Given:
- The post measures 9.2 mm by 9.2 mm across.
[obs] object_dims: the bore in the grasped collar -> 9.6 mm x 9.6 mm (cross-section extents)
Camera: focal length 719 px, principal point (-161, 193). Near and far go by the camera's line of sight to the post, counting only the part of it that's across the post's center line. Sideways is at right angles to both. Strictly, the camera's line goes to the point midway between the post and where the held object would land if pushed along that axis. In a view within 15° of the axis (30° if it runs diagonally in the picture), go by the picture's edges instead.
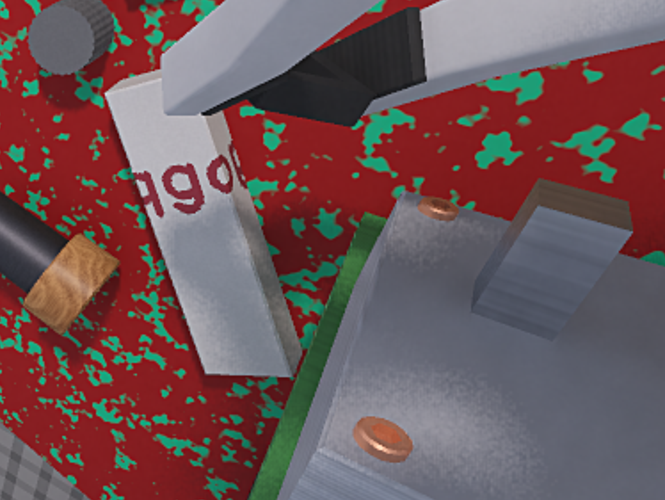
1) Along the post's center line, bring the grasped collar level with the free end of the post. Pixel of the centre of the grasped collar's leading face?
(271, 112)
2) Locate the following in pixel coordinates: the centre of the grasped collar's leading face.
(278, 94)
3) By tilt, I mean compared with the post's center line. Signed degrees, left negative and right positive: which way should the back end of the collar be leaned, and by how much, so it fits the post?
-9.3°
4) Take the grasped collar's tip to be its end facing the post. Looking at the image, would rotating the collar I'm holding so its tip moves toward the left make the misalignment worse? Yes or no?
Yes
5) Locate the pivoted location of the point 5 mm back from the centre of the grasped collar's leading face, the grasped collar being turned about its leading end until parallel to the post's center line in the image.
(289, 65)
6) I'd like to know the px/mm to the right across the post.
10.4
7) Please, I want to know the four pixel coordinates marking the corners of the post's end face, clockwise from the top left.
(538, 177), (628, 201), (633, 231), (538, 205)
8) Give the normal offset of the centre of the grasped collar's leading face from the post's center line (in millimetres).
38 mm
